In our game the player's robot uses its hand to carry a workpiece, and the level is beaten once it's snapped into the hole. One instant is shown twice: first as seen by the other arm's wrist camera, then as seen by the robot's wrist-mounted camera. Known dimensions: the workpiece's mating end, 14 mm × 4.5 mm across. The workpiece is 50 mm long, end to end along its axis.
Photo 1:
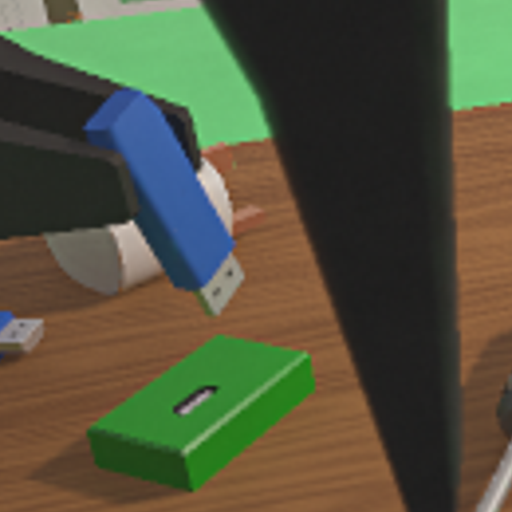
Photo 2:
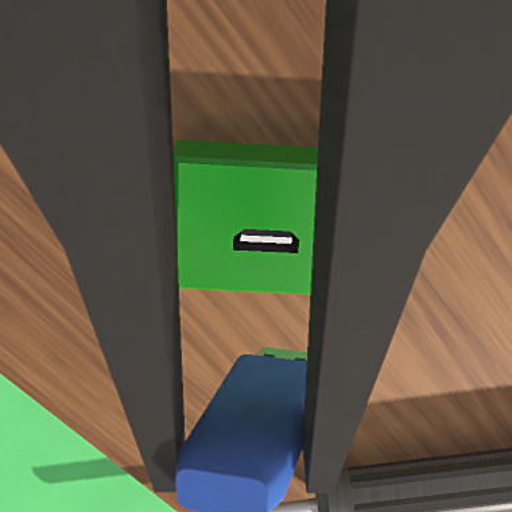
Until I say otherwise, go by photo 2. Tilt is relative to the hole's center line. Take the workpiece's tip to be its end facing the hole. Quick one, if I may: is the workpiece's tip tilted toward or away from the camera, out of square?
Away
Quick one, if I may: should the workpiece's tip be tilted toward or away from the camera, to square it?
Toward
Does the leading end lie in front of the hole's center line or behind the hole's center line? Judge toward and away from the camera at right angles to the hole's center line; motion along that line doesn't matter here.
Behind
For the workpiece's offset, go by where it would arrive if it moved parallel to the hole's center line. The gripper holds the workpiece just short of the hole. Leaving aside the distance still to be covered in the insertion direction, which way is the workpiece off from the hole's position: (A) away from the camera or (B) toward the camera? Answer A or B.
A
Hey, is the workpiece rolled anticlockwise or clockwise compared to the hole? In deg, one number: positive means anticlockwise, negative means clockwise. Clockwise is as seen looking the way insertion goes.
4
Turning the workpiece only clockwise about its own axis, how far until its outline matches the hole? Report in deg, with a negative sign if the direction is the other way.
4
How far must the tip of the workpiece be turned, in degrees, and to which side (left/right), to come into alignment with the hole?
15 degrees, left
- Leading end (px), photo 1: (223, 296)
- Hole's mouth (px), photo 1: (194, 399)
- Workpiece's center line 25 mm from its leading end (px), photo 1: (171, 209)
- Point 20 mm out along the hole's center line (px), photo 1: (177, 326)
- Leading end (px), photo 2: (288, 359)
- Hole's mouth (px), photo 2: (266, 241)
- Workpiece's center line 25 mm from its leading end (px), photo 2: (260, 416)
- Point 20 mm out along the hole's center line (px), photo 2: (272, 284)
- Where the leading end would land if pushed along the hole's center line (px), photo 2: (278, 293)
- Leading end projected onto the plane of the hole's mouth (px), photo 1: (244, 401)
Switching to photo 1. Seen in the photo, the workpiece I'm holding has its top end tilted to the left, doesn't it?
Yes
